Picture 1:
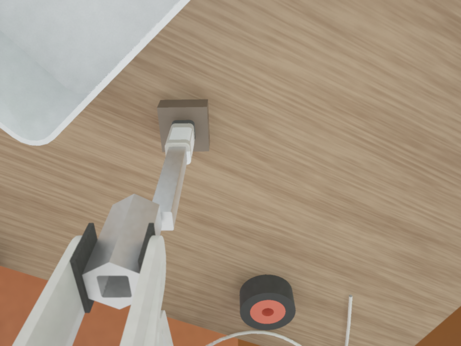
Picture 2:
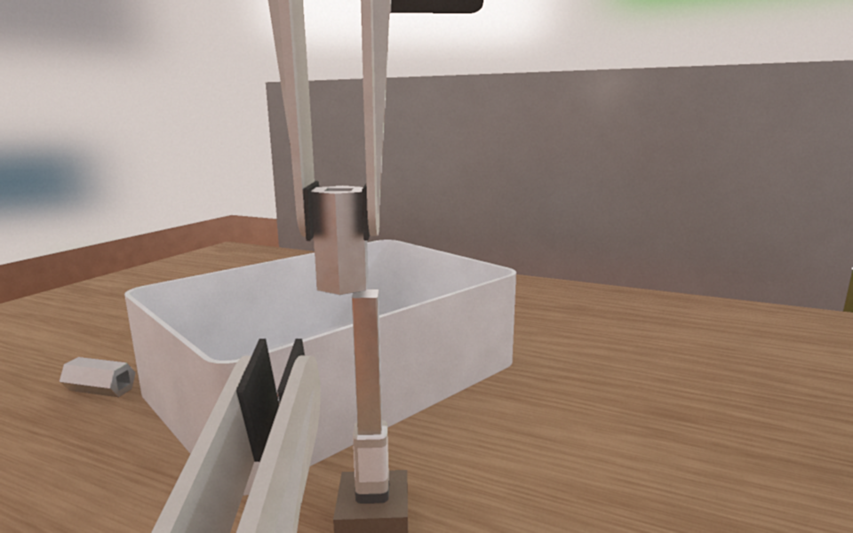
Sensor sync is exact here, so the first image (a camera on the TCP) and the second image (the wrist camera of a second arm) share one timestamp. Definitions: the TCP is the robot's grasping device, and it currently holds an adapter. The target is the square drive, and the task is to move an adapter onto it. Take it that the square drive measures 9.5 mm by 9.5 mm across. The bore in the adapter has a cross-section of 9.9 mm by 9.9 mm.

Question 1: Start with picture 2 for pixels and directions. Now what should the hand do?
Shift the adapter 8.1 mm to the right and 5.3 mm nearer to the camera. Then push it straight on.
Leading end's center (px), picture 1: x=137, y=215
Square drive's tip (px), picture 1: x=161, y=221
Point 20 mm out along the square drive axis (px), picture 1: x=152, y=255
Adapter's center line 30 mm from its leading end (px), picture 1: x=119, y=270
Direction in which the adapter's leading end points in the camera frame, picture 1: [-0.01, -0.52, 0.86]
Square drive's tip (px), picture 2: x=365, y=293
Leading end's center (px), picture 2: x=343, y=286
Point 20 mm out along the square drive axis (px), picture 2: x=363, y=241
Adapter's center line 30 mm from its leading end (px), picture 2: x=340, y=208
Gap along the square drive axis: 1.5 mm
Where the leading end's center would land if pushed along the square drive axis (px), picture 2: x=343, y=290
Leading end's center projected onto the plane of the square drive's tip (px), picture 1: x=138, y=212
